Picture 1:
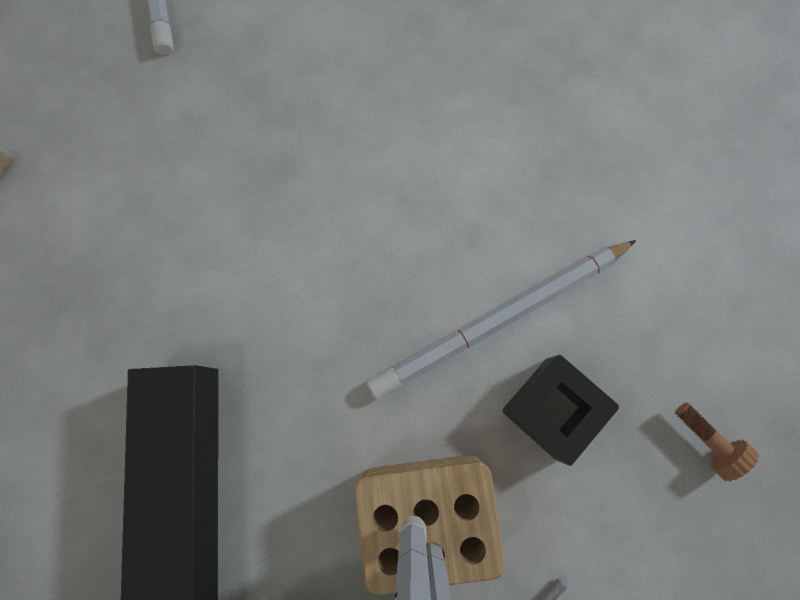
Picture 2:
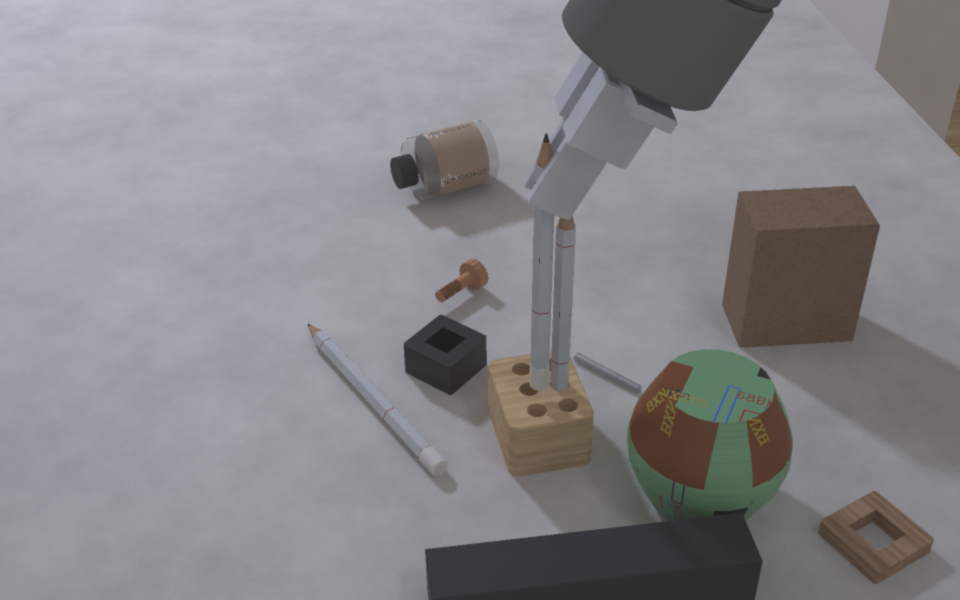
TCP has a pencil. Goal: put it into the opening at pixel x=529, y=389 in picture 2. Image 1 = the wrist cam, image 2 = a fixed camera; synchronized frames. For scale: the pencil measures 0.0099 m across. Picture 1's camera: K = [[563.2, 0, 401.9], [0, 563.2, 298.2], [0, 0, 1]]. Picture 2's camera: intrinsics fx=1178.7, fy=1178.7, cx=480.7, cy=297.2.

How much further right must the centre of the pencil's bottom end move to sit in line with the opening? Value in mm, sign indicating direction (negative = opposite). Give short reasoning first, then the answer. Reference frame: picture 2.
Leading end at [539, 385], opening at [529, 389]
Gap along the axis ≈ 6.8 mm
Pushed straight in, it lands at [539, 395]
Its miss has a component of 10.2 px right
Scale that way ≈ 1.93 px/mm
Offset = 10.2 / 1.93 = 5.3 mm
So: -5.3
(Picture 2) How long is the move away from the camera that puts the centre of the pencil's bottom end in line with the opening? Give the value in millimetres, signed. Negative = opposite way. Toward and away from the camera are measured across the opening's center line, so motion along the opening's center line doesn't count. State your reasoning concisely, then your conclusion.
Leading end at [539, 385], opening at [529, 389]
Gap along the axis ≈ 6.8 mm
Pushed straight in, it lands at [539, 395]
Its miss has a component of 5.9 px closer to the camera
Scale that way ≈ 1.29 px/mm
Offset = 5.9 / 1.29 = 4.6 mm
So: 4.6
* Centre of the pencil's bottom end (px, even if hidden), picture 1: [413, 528]
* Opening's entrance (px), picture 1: [426, 512]
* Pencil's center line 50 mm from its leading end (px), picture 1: [413, 566]
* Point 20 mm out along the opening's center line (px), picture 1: [427, 523]
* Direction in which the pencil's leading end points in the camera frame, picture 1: [0.02, 0.18, 0.98]
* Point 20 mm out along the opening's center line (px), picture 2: [529, 359]
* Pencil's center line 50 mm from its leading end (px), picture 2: [541, 308]
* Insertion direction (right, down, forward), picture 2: [0.01, 0.80, 0.61]
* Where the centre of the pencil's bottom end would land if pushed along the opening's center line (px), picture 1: [413, 524]
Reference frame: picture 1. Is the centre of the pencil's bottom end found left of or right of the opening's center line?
Left
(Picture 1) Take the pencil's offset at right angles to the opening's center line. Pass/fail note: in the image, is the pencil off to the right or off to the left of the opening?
Off to the left
